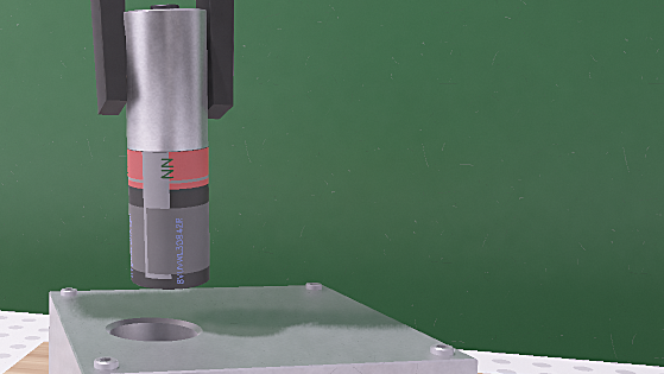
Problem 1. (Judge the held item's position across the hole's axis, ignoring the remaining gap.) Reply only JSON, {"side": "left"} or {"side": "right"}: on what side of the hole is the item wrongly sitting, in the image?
{"side": "right"}
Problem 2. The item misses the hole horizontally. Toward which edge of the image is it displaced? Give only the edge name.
right
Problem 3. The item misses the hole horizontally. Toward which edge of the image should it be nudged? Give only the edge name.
left
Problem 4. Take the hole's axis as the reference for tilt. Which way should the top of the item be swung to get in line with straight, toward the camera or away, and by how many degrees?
Away from the camera, 5°
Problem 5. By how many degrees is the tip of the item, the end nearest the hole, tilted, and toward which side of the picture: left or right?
2° to the right
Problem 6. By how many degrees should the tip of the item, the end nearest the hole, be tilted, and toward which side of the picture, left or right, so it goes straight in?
2° to the left
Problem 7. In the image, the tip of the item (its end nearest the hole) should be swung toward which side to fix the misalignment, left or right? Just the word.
left
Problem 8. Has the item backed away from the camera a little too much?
Yes
